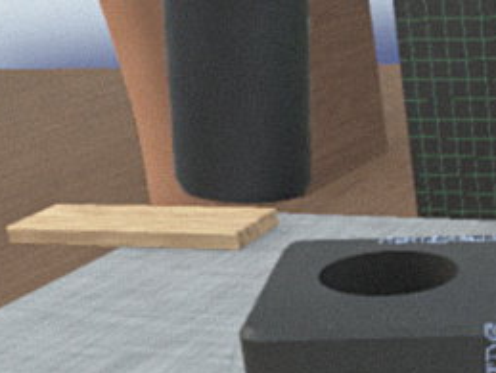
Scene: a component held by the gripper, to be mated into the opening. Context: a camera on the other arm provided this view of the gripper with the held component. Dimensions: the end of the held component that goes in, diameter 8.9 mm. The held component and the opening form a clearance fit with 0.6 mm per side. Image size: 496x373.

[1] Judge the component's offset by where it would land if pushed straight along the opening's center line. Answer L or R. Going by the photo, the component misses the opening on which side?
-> L
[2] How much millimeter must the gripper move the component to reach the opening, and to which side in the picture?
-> 9 mm to the right
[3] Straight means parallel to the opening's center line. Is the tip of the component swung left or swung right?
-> It's swung left.
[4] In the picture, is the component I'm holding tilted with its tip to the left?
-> Yes
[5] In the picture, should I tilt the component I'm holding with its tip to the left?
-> No
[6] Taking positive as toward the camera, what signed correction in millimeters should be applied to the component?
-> -1 mm
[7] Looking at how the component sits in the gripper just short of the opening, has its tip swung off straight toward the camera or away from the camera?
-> Its tip has swung 2° toward the camera.
